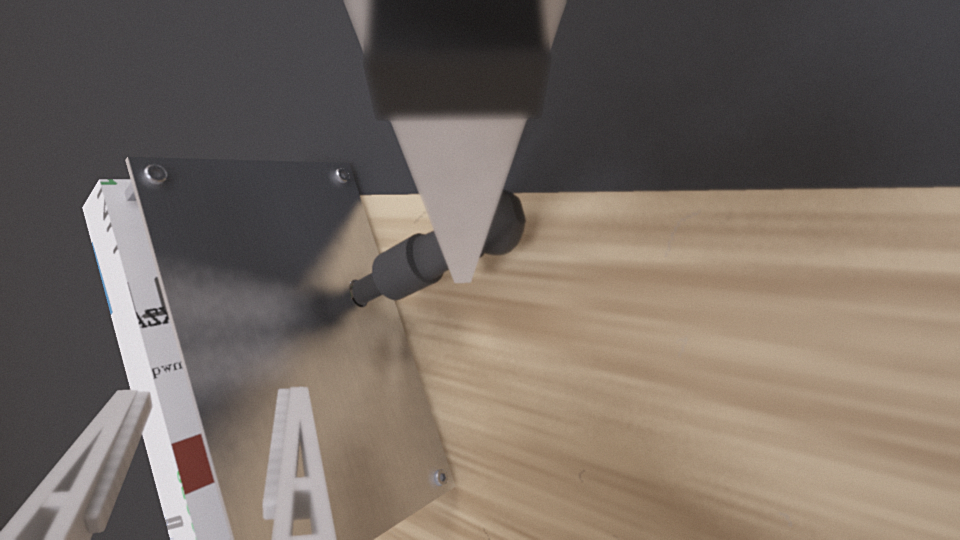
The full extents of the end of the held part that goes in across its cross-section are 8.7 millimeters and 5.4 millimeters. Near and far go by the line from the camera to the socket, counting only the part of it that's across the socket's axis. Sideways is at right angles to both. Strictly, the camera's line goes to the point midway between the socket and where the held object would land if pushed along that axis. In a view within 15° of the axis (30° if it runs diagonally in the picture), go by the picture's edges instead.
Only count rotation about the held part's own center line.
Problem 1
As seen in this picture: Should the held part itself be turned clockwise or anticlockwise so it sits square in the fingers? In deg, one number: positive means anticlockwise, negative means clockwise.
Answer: -16

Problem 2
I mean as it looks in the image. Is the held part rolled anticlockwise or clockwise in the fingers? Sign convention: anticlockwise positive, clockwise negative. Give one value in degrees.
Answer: +16

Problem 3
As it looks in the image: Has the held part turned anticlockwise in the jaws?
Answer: Yes
